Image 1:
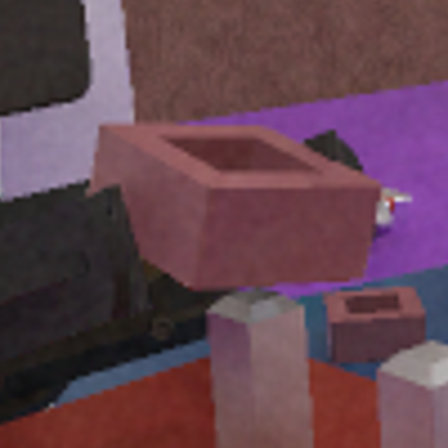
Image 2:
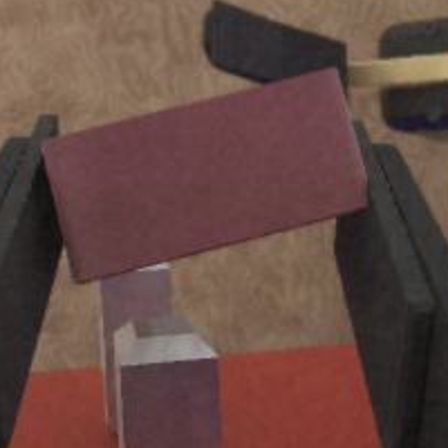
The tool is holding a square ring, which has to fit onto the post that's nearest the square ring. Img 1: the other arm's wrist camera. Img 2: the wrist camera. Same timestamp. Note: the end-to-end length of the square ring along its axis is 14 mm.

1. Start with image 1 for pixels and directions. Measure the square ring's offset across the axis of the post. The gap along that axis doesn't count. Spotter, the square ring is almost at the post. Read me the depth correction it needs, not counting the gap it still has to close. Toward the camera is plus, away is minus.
-4.8 mm
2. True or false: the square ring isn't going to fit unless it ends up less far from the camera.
False
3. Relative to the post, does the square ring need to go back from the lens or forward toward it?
Back from the lens, 4.8 mm.
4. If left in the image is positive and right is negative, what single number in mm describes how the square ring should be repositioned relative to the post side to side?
-4.0 mm
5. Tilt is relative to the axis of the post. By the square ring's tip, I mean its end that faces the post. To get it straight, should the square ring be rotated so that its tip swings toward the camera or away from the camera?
Toward the camera
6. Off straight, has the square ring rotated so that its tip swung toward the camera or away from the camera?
Away from the camera
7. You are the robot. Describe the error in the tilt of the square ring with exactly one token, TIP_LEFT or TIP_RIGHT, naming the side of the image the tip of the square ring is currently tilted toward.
TIP_LEFT
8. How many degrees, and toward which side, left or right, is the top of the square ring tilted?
14 degrees, right
